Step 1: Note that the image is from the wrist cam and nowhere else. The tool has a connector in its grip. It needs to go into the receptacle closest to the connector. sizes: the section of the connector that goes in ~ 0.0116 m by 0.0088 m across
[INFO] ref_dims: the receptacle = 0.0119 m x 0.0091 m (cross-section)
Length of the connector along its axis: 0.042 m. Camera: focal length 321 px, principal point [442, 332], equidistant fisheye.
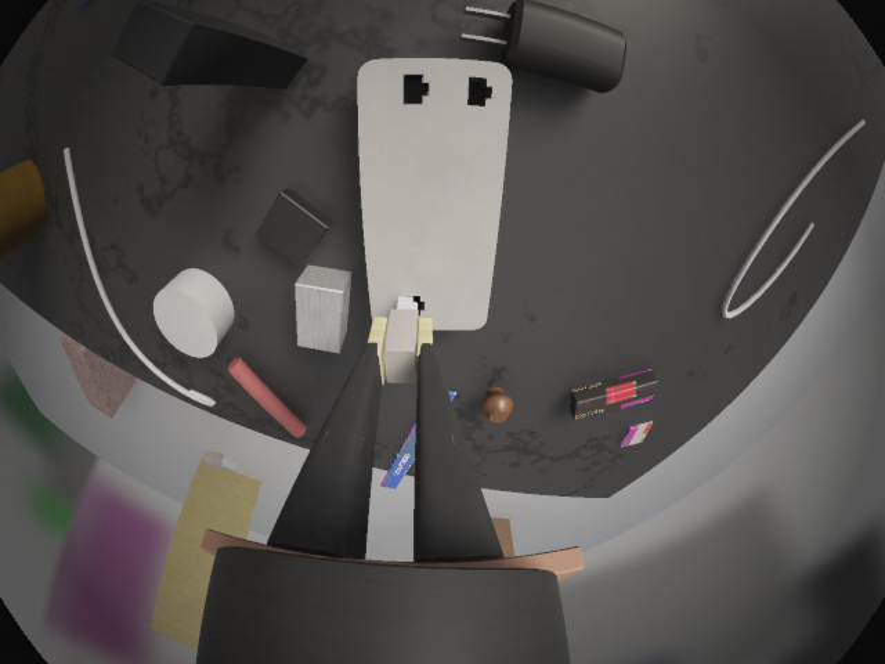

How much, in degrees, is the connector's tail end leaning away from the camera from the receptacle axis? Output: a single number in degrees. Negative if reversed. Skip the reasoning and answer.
1

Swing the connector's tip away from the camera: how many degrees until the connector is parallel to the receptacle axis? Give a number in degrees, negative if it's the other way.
1
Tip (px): [406, 306]
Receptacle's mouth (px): [413, 306]
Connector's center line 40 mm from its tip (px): [400, 364]
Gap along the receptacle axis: 0.2 mm
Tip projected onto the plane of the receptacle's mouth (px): [406, 306]
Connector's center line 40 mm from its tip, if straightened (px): [400, 363]
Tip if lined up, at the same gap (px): [413, 306]
